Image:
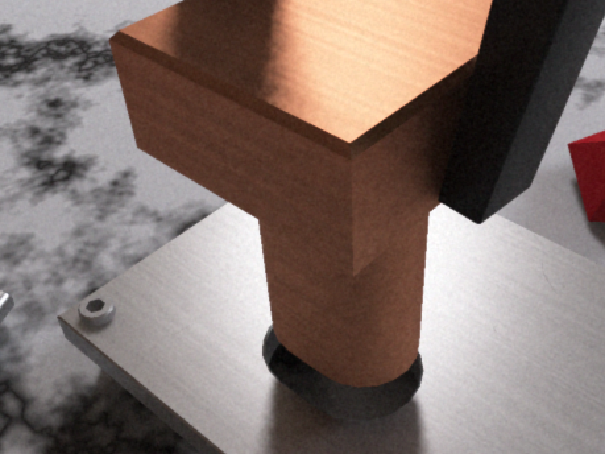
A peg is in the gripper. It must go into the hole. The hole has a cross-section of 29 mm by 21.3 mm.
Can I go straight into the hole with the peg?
Yes. It's lined up and straight, so slide it straight in.
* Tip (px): (344, 329)
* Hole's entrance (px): (341, 355)
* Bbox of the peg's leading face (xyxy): [272, 280, 418, 386]
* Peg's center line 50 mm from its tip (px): (335, 53)
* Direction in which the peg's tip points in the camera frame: [0.03, 0.69, 0.72]
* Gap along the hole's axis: 7.5 mm
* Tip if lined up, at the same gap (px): (340, 327)
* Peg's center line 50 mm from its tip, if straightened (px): (337, 53)
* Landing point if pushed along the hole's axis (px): (345, 358)
